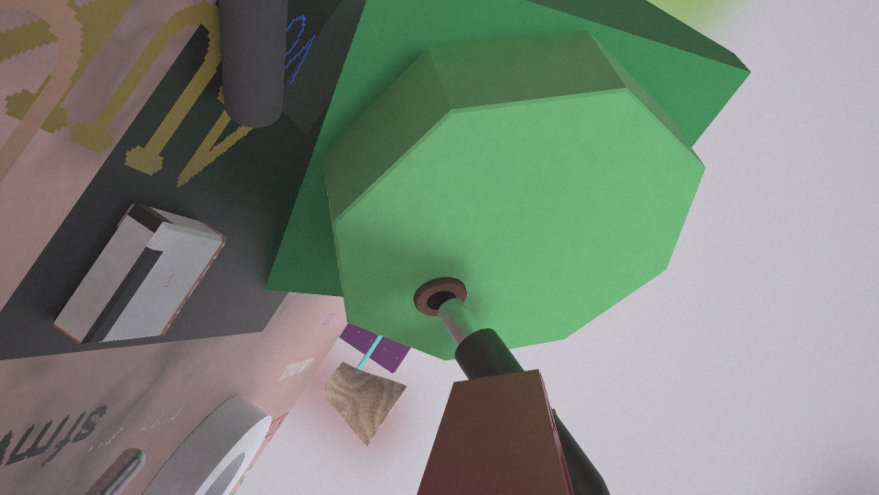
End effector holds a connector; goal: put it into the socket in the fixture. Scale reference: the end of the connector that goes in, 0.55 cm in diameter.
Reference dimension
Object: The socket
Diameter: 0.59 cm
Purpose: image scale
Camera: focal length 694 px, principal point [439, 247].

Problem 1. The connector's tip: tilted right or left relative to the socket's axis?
left

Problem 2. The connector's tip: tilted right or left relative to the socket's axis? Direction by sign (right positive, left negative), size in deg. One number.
-15
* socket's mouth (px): [441, 300]
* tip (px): [448, 305]
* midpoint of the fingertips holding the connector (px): [508, 401]
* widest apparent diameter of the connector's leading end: 20 px
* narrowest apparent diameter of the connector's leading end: 11 px
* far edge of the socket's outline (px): [443, 308]
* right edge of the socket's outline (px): [455, 296]
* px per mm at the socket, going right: 5.1
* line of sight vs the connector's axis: 56°
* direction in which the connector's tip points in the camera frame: [-0.46, -0.63, 0.63]
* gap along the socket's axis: 2 mm
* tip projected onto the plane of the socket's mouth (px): [445, 298]
